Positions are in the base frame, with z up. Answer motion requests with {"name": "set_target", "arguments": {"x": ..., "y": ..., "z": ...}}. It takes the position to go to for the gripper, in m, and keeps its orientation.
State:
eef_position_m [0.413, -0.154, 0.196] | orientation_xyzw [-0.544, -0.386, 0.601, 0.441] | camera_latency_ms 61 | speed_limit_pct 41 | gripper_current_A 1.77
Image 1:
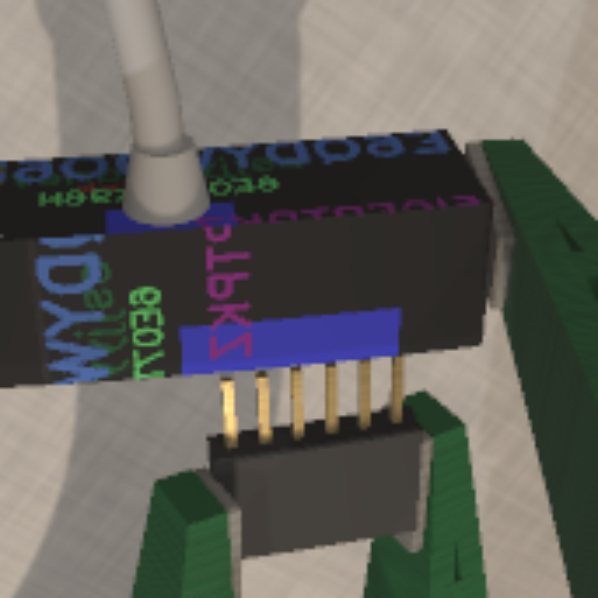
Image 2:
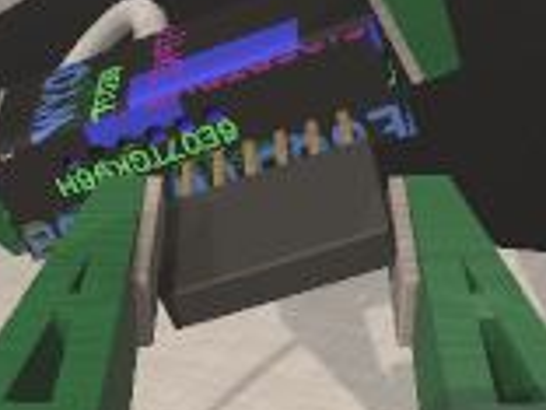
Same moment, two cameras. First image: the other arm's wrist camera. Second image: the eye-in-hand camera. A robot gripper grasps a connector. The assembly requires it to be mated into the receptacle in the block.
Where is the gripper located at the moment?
[0.413, -0.154, 0.196]

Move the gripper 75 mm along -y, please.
{"name": "set_target", "arguments": {"x": 0.413, "y": -0.229, "z": 0.196}}
